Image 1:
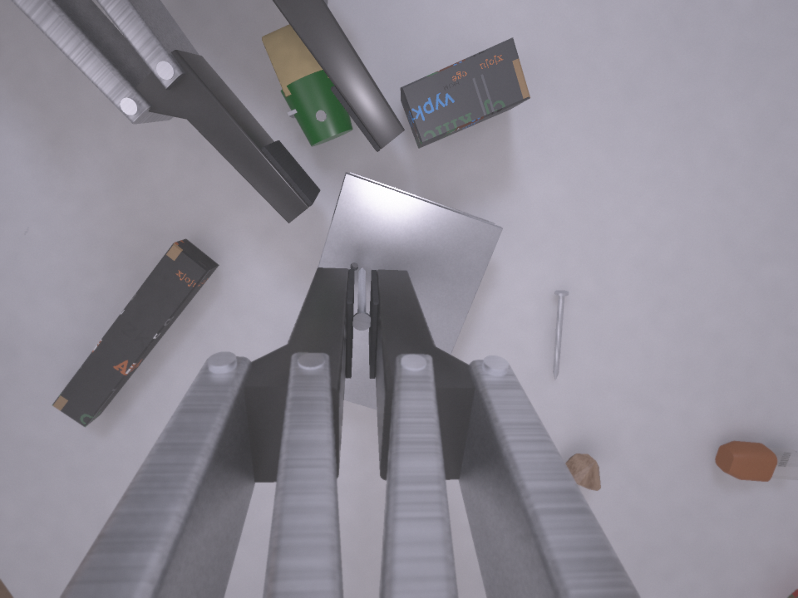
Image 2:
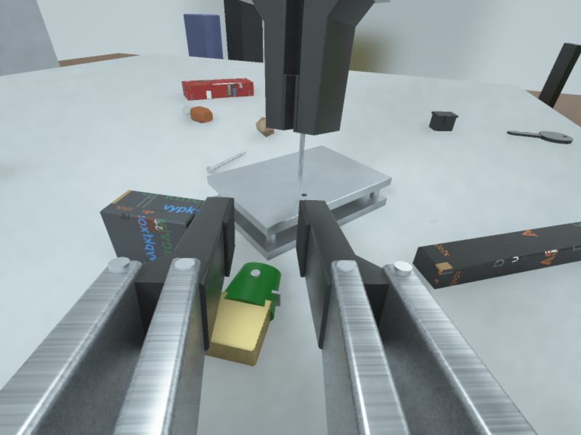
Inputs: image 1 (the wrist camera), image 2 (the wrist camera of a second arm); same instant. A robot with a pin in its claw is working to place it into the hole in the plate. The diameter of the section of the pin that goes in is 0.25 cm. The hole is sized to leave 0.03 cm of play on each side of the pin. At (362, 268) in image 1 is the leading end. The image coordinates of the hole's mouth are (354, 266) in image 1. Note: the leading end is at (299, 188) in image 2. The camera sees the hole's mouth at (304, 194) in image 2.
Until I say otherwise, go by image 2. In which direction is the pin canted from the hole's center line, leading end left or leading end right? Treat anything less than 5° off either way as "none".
none
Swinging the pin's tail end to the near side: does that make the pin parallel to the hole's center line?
Yes
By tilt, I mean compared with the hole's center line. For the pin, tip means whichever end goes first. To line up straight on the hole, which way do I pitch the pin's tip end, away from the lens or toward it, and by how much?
Away from the lens, 10°
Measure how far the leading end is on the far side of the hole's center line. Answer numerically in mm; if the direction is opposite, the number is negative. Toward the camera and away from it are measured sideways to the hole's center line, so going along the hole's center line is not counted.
1.7
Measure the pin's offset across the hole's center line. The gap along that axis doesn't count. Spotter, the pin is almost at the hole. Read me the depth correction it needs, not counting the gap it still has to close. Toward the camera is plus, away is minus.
+1.7 mm
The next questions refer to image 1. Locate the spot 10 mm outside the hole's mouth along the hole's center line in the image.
(351, 272)
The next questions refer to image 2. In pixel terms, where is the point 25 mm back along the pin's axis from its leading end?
(302, 137)
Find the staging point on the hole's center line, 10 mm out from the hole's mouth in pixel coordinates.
(305, 176)
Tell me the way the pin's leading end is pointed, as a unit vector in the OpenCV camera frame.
[-0.05, 0.91, 0.41]
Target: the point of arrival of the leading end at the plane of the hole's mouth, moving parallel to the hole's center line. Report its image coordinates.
(298, 193)
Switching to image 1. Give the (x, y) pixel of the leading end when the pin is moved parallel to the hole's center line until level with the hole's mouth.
(362, 266)
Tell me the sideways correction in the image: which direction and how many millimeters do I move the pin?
Left, 3.1 mm
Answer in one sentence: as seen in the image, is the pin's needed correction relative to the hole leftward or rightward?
Its needed correction is leftward.
